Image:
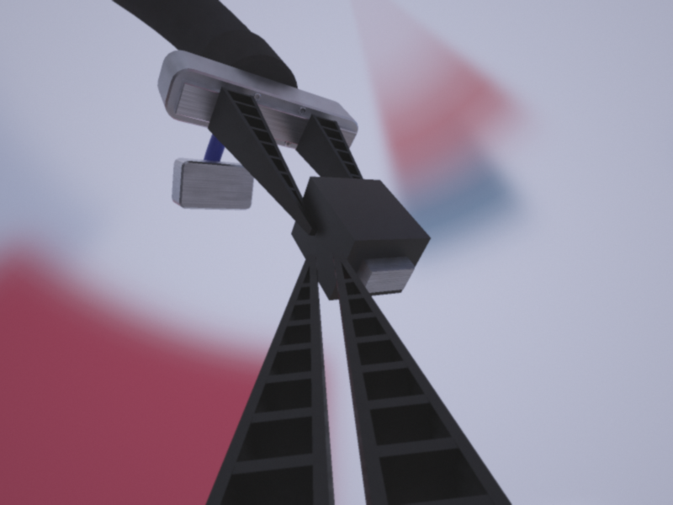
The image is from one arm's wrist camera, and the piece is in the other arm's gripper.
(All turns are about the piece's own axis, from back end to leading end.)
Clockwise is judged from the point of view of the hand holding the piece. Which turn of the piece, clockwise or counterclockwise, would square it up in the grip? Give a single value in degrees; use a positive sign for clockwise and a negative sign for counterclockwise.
-8

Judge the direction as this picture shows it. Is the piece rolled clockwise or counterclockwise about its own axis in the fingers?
Counterclockwise
